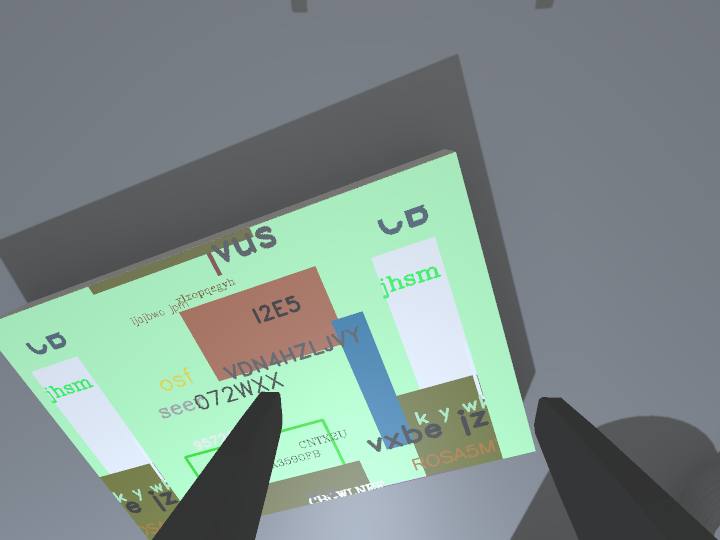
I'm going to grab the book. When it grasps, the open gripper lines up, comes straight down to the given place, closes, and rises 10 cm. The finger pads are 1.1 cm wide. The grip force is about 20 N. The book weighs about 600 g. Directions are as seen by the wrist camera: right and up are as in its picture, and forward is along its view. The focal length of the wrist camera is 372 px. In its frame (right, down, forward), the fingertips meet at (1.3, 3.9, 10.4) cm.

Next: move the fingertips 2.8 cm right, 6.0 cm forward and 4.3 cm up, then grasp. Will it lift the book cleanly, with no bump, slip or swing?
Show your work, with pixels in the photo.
Open fingertips: (373, 259) and (535, 260)
Their height above the table: 0.7 cm
Way in: a finger hits the book at (363, 282).
Answer: No
